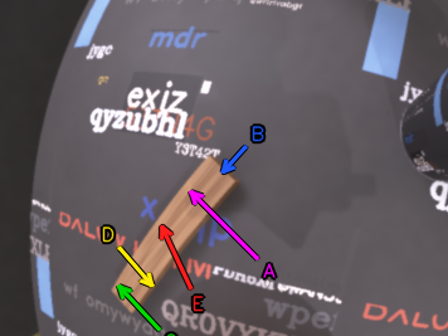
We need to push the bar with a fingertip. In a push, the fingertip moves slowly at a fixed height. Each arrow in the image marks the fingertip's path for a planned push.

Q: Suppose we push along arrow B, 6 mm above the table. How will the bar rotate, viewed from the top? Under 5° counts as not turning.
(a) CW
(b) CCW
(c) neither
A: c
